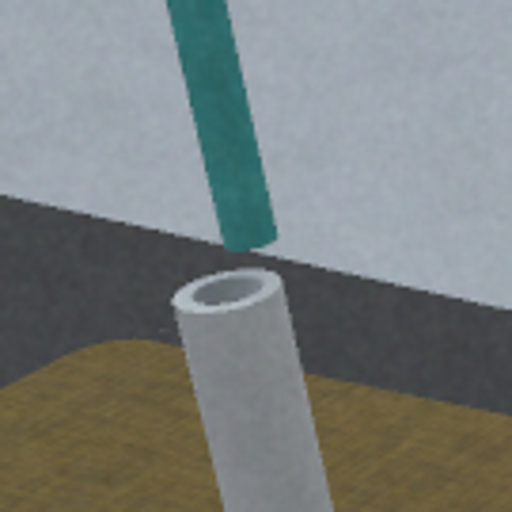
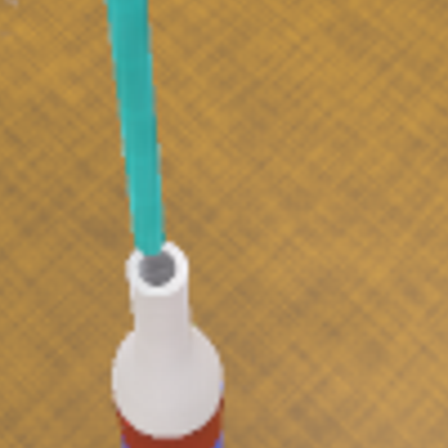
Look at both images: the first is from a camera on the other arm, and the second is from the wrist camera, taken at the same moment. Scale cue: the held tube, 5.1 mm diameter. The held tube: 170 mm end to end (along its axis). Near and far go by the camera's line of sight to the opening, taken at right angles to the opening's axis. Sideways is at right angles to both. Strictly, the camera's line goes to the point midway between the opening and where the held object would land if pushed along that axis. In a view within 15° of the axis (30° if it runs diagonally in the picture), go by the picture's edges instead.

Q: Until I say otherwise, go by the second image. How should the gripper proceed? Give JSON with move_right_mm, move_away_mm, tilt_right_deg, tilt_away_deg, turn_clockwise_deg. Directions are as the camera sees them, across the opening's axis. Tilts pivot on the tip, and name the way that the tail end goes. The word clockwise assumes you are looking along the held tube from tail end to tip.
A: {"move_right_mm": 0.8, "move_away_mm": -3.1, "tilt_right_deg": 0, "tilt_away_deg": 0, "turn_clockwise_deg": 0}
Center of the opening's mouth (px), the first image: (227, 290)
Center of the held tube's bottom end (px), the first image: (250, 241)
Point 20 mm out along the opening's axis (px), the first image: (181, 96)
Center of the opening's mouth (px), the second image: (157, 268)
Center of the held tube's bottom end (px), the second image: (149, 241)
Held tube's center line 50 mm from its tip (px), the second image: (136, 102)
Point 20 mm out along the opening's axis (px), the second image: (153, 220)
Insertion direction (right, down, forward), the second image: [0.02, 0.47, 0.88]
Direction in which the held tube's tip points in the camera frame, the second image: [0.02, 0.47, 0.88]
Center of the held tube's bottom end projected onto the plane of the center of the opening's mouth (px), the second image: (150, 251)
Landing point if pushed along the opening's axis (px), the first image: (260, 280)
